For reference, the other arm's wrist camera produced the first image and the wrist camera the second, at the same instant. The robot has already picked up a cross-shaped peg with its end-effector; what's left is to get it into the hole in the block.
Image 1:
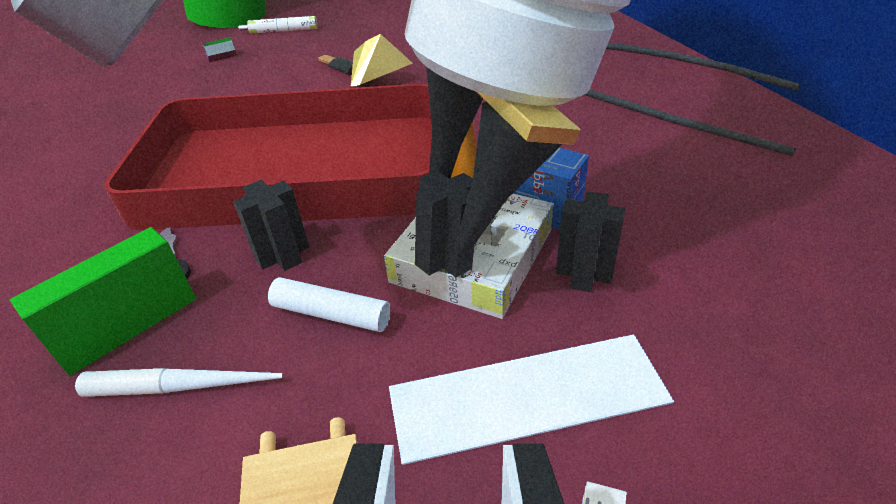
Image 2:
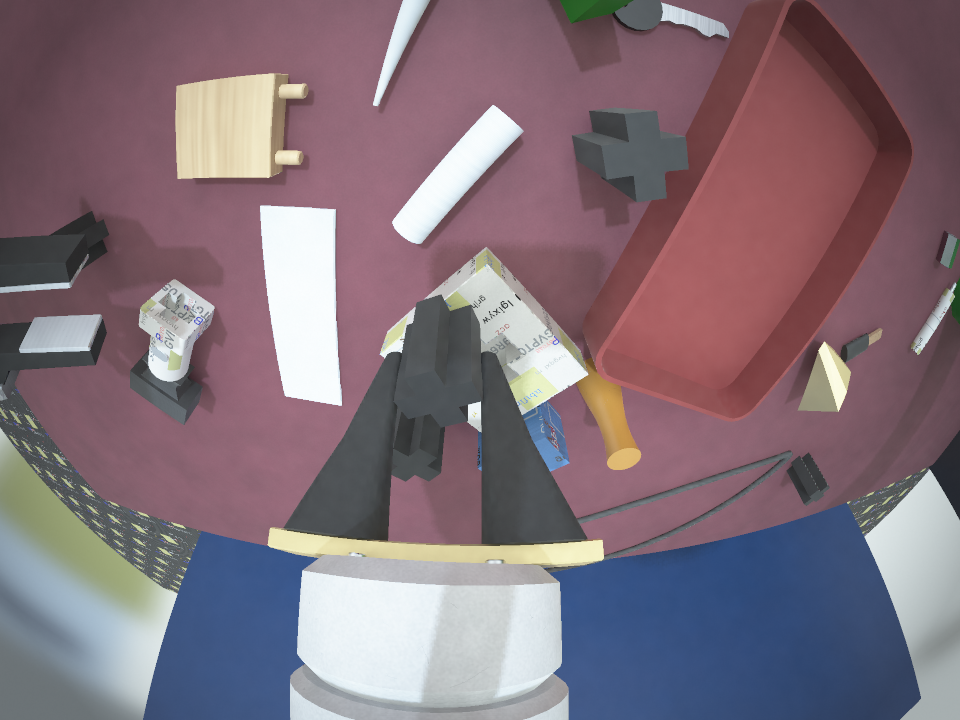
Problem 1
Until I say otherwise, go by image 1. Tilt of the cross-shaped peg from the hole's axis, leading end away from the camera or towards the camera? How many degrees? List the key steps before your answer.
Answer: Leading end at [444, 258]
30 mm back along its center line: [447, 202]
If it were straight, that would be at [439, 205]
The difference has a component of 3.1 px away from the camera
At about 1.45 px/mm, that's 3.1 / 1.45 = 2.1 mm
Its back end leans asin(2.1 / 30) = 4° that way, so its leading end points towards the camera
=> 4° towards
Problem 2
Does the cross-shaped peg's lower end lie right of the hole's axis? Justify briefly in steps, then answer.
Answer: Leading end at [444, 258], hole at [472, 228]
Gap along the axis ≈ 1.9 mm
Pushed straight in, it lands at [444, 261]
Its miss has a component of 30.0 px left
Scale that way ≈ 2.14 px/mm
Offset = 30.0 / 2.14 = 14.0 mm
=> No
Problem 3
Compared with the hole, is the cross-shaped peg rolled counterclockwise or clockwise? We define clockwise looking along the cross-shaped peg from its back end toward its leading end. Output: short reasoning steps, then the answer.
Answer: Across its leading end, its midline runs from [421, 270] to [465, 247]
Matched to the hole, that would run from [430, 274] to [456, 243]
So it's rolled about 22° clockwise
=> Clockwise
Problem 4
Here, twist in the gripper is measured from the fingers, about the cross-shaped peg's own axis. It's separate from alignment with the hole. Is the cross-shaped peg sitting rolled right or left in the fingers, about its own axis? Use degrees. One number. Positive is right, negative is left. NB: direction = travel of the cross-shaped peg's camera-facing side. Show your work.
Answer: Across its leading end, its midline runs from [421, 270] to [465, 247]
Square in the fingers, that would run from [416, 264] to [470, 253]
So it's rolled about 20° right
=> 20
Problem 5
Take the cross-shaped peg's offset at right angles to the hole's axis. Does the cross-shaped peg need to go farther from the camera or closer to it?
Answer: Farther from the camera, by 22.1 mm.
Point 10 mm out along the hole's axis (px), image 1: [472, 212]
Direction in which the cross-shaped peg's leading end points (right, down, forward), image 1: [-0.05, 0.79, 0.61]
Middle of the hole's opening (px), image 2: [484, 365]
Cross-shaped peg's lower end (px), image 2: [443, 324]
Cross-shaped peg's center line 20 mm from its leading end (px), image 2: [440, 361]
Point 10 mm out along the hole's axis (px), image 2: [484, 380]
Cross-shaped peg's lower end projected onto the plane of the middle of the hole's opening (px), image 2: [443, 321]
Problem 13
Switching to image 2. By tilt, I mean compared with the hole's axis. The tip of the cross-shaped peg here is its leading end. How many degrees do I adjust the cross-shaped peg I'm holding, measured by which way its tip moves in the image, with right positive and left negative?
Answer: 2°
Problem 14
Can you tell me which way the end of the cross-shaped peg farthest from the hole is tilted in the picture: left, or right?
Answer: Right
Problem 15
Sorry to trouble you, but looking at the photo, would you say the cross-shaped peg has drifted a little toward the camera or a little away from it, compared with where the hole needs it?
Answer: toward
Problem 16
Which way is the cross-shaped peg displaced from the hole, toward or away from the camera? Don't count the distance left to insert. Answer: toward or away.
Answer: toward
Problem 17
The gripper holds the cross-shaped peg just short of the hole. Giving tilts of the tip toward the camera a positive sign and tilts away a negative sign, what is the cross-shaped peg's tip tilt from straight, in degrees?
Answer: +7°
